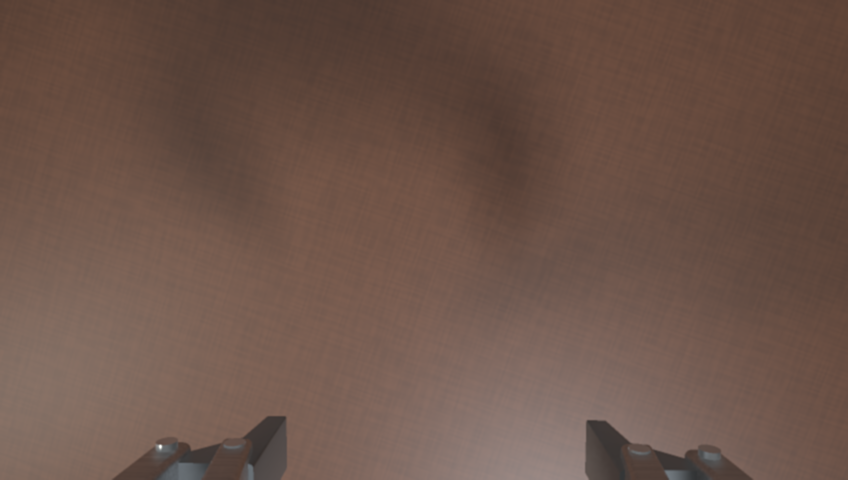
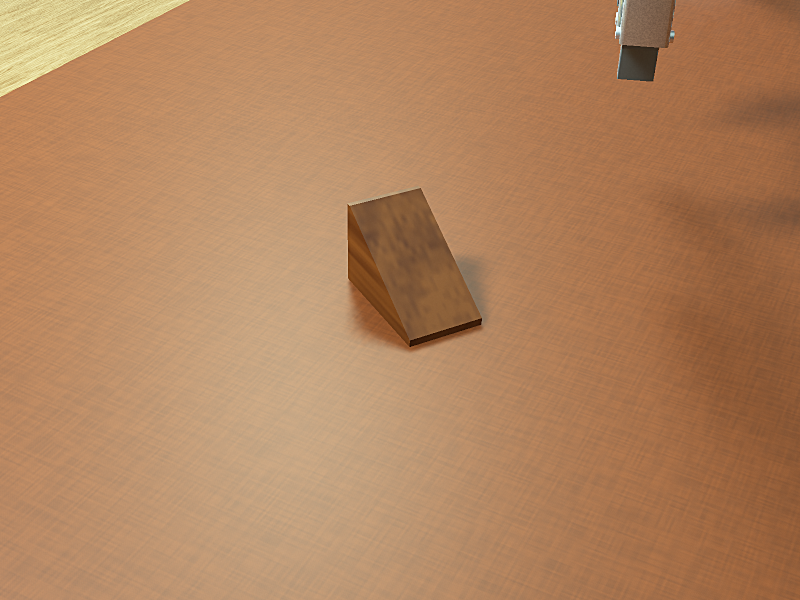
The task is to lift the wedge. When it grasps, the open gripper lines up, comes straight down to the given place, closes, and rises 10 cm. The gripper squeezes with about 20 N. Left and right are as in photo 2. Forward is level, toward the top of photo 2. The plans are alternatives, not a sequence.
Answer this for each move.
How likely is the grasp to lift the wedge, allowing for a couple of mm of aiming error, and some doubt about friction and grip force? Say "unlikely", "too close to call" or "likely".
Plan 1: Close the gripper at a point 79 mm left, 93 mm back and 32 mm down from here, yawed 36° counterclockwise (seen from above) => unlikely
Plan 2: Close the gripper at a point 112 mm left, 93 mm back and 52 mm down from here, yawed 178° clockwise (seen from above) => unlikely
